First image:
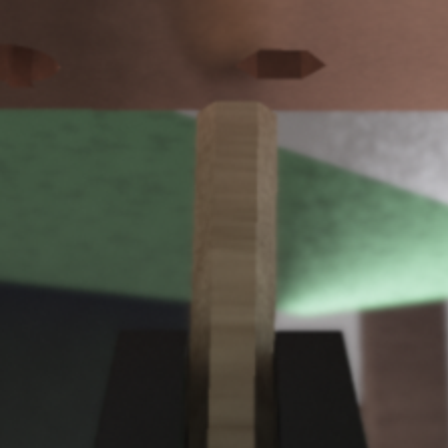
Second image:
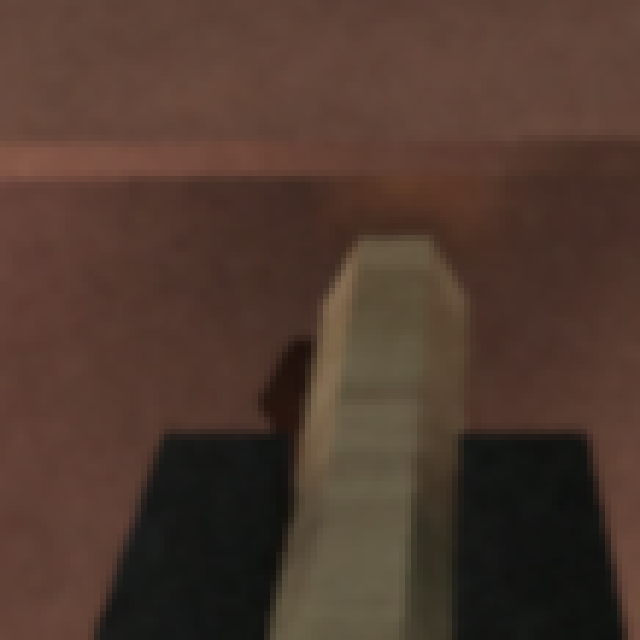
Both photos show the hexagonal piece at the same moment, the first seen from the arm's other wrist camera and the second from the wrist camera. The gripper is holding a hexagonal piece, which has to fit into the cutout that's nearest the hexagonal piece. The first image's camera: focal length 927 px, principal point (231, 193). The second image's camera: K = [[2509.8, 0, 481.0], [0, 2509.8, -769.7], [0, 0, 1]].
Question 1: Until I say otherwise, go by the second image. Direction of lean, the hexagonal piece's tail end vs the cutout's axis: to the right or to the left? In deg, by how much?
1° right
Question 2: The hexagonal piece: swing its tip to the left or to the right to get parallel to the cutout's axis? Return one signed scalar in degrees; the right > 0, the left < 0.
+1
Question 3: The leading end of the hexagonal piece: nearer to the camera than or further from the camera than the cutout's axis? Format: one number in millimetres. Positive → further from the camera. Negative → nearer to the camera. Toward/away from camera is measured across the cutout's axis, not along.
-7.2
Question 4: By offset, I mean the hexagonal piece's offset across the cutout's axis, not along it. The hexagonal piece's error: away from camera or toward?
Toward the camera.
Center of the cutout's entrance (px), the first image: (281, 65)
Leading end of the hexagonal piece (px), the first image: (237, 113)
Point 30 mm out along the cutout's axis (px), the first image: (283, 399)
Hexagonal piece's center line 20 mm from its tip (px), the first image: (233, 317)
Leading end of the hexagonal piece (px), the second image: (396, 300)
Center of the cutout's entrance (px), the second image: (330, 401)
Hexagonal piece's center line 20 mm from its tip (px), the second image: (379, 473)
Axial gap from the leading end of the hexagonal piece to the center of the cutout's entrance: 2.4 mm
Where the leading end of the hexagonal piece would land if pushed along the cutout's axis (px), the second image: (398, 282)
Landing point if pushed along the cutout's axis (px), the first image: (237, 90)
